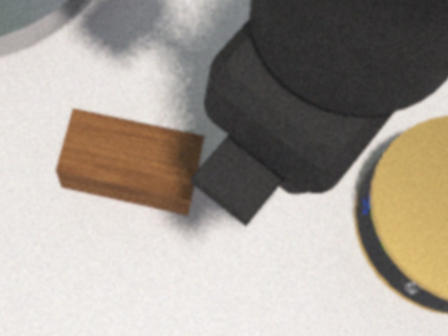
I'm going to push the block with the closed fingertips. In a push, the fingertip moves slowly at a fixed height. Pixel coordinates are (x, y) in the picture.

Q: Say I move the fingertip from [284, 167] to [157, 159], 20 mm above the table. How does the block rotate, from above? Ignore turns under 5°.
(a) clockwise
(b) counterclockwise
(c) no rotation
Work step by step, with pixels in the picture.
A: In the picture, it goes mostly left.
The center of mass is at [131, 162]. Projected to the push's height, it's at [130, 158].
The push's line passes through the center of mass.
Pushing left, through the center of mass, slides it with almost no turn.
Answer: c
